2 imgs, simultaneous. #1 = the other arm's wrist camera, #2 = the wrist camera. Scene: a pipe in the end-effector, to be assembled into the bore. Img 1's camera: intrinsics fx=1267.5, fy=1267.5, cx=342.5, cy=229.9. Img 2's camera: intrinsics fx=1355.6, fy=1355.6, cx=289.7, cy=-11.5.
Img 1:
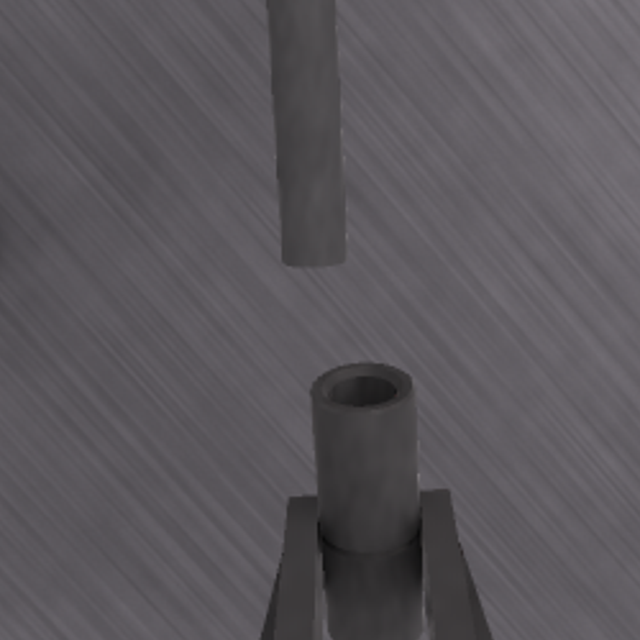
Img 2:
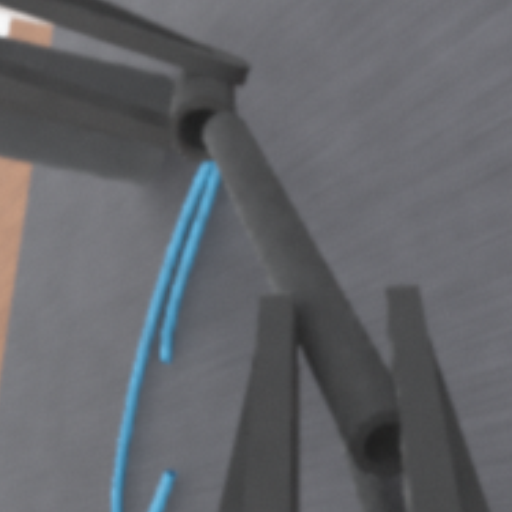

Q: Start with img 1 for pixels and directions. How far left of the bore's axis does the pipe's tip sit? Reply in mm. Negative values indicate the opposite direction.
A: 4.5
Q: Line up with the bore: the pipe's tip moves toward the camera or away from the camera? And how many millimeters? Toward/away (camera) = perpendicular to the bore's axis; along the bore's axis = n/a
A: toward, 2.8 mm
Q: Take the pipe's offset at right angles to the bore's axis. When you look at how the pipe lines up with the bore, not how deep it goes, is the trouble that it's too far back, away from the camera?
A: Yes
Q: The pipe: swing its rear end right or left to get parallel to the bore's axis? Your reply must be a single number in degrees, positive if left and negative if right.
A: 1
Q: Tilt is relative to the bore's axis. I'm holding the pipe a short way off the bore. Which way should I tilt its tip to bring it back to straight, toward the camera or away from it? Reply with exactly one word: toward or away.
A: away
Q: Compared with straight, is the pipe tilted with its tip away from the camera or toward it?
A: It's tilted with its tip toward the camera.
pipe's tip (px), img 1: (315, 260)
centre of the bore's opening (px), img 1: (362, 385)
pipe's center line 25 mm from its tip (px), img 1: (303, 35)
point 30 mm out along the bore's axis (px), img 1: (348, 136)
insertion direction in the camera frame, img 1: [0.06, 0.93, 0.37]
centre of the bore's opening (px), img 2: (202, 130)
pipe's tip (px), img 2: (225, 133)
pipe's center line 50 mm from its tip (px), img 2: (288, 253)
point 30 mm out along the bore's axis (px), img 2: (199, 179)
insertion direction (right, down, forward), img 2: [-0.05, -0.15, 0.99]
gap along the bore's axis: 14.8 mm
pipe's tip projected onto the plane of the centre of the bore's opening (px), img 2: (225, 111)
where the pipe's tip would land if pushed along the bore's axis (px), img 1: (323, 376)
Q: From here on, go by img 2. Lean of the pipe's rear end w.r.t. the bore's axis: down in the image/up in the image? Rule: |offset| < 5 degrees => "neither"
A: neither
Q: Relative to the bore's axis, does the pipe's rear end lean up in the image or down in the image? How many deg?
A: down, 4 degrees
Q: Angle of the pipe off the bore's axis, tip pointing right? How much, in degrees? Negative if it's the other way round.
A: -9
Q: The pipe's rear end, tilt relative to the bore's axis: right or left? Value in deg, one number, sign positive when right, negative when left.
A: 9
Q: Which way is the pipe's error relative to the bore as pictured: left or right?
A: Right
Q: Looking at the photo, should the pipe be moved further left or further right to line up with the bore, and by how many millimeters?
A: Further left, 4.1 mm
